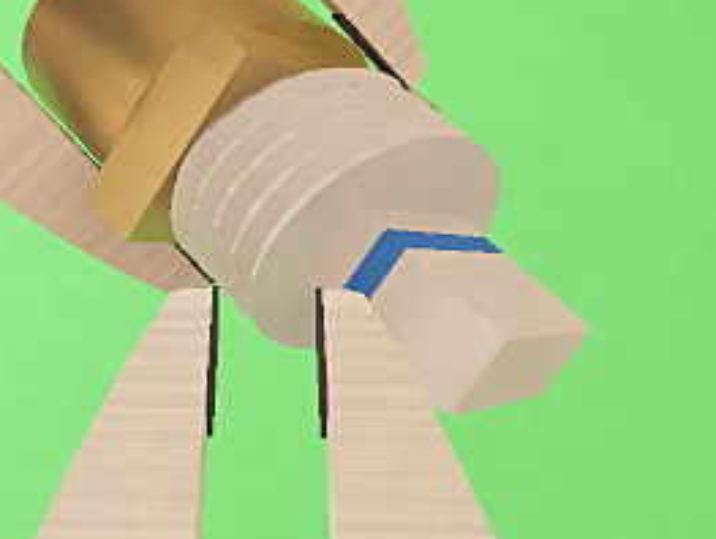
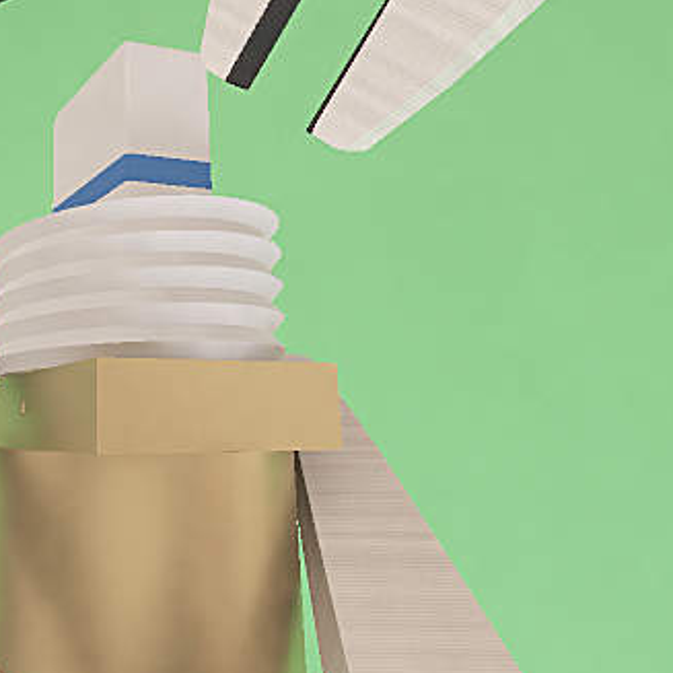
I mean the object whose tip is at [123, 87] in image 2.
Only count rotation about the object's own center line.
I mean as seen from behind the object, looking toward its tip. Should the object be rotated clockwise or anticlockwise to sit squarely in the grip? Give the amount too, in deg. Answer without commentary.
anticlockwise, 22.8°
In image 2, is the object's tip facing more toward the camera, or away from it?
away
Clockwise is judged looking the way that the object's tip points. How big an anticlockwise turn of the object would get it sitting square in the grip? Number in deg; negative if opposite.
22.8
